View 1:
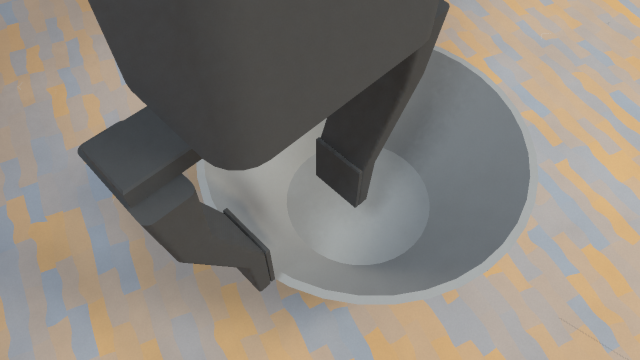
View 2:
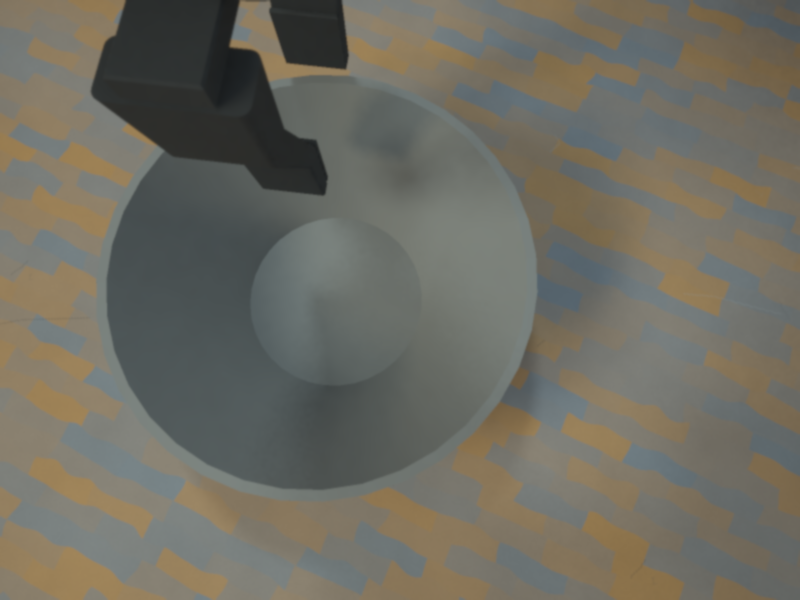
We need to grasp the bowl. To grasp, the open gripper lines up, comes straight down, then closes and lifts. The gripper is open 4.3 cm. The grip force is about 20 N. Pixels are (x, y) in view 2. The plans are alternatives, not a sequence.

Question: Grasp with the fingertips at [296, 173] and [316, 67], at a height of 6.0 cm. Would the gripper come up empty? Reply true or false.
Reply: true

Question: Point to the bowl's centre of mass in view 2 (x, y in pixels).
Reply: [330, 288]

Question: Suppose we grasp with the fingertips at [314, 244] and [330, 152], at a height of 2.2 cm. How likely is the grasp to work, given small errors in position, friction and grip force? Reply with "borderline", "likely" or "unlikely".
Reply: unlikely
